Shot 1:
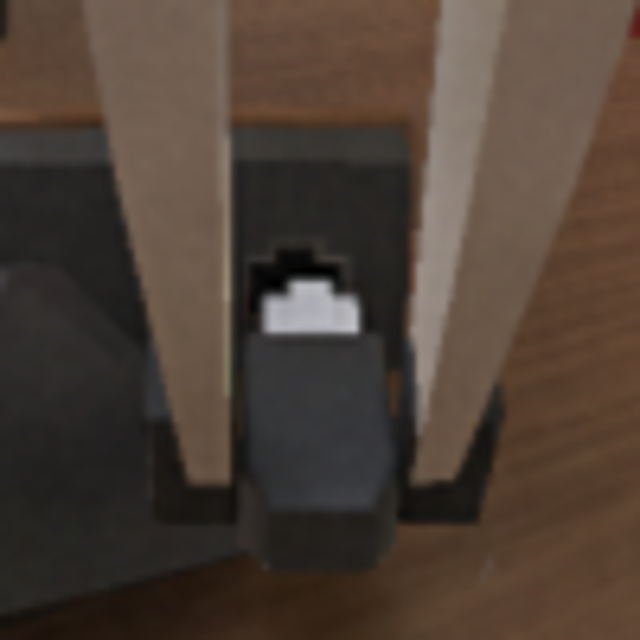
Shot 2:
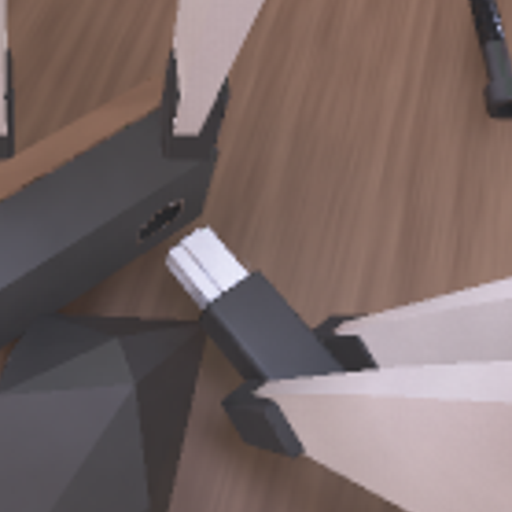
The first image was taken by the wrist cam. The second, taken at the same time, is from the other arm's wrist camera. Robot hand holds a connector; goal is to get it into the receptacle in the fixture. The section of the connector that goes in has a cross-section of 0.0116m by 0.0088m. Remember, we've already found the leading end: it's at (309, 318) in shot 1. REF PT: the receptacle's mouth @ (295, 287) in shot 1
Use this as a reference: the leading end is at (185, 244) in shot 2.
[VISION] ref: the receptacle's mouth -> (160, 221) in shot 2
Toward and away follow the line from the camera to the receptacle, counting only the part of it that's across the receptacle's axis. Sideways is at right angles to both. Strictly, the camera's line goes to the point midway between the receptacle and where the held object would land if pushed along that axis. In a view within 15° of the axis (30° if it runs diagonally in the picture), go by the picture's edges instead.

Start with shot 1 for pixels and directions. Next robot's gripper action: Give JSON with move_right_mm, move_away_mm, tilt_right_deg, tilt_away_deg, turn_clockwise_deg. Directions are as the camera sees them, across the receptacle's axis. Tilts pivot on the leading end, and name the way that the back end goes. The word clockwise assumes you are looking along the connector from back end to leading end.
{"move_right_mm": -1.5, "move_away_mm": -1.5, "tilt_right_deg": 1, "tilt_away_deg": -4, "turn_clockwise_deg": 0}
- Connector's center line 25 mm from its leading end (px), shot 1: (314, 414)
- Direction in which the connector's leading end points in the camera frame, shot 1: [0.01, -0.51, 0.86]
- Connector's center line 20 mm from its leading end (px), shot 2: (242, 312)
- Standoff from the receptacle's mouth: 7.6 mm
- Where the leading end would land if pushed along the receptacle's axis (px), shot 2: (164, 221)
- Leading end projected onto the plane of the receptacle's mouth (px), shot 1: (307, 297)
